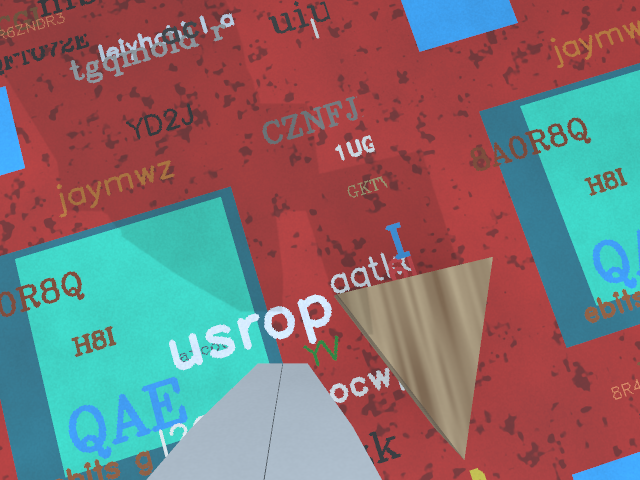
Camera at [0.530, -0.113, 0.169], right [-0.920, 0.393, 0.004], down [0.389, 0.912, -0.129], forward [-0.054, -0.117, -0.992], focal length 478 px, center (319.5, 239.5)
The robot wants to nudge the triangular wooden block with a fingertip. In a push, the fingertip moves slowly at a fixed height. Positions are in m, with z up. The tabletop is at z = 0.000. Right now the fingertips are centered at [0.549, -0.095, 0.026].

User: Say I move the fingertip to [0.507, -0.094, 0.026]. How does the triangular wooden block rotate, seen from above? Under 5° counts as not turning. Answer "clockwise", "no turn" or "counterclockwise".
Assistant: clockwise

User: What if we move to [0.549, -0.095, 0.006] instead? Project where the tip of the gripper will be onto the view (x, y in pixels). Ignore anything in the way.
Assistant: [287, 374]
